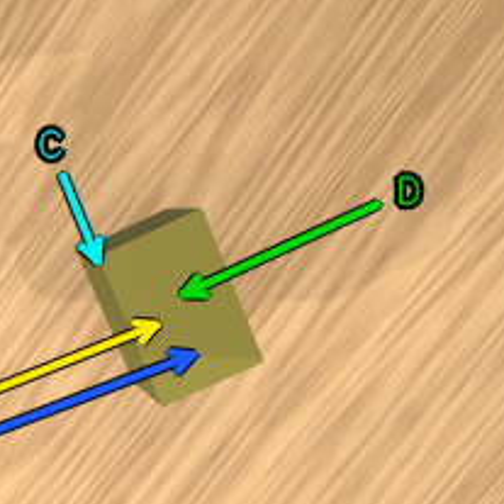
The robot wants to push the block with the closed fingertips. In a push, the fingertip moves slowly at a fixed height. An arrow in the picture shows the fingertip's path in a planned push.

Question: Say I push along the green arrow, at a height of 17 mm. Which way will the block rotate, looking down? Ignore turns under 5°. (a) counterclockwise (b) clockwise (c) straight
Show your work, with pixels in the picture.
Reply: The push goes from (377, 204) to (184, 293).
In the picture, it goes mostly left.
The center of mass is at (164, 303).
The push's line passes through the center of mass.
Pushing left, through the center of mass, slides it with almost no turn.
Answer: c
